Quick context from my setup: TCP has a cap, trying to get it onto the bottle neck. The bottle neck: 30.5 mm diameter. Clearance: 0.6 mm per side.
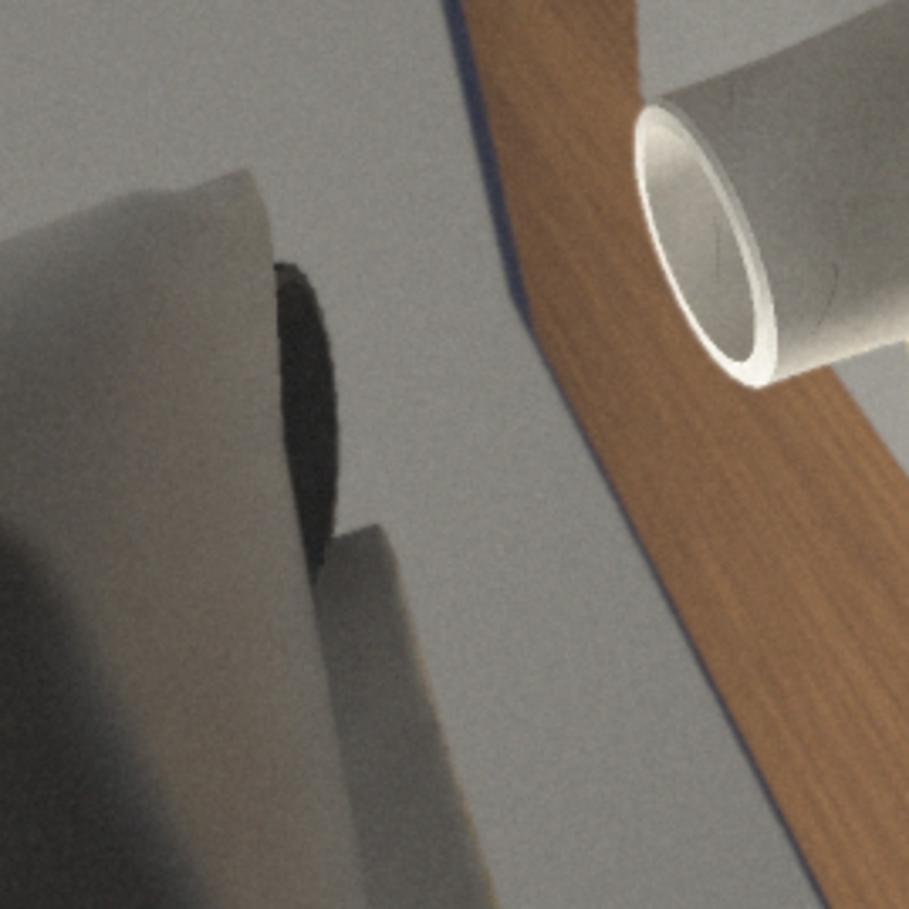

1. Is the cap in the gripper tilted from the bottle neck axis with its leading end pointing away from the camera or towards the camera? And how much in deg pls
towards, 11°
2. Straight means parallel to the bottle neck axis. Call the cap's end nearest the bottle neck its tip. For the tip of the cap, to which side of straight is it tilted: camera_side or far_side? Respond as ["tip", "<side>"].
["tip", "camera_side"]
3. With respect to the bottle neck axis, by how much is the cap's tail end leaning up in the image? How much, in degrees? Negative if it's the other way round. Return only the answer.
17
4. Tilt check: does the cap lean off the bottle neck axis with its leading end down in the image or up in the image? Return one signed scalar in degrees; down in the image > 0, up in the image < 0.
17
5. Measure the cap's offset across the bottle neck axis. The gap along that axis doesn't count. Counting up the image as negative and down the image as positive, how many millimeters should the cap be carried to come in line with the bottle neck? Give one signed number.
-4.6 mm
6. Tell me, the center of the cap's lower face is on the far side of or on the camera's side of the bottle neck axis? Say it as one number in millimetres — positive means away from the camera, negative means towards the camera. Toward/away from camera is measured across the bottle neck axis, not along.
2.6
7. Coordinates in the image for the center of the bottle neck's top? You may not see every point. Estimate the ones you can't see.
(695, 245)
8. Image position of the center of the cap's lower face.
(300, 430)
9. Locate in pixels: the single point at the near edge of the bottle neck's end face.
(739, 226)
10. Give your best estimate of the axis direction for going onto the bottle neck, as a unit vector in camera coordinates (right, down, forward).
[0.94, -0.34, -0.10]
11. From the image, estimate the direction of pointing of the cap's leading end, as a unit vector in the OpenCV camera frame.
[0.95, -0.05, -0.31]
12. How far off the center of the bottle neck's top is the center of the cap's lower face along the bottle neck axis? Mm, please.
43.9 mm
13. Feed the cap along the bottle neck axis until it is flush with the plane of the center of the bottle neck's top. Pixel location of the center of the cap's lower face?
(704, 289)
